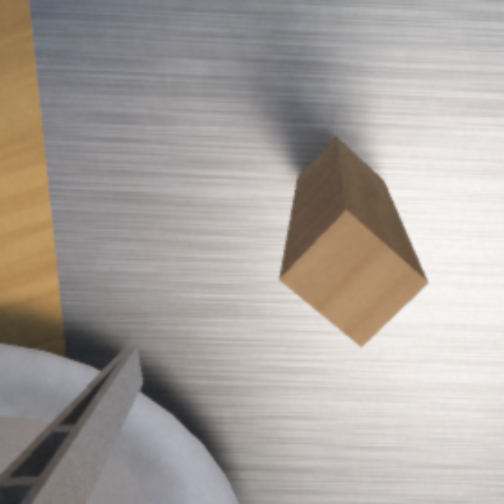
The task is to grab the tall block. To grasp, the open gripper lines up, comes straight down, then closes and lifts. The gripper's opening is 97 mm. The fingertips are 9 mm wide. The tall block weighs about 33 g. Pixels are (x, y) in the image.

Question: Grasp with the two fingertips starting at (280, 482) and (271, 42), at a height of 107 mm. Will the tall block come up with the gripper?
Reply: No.
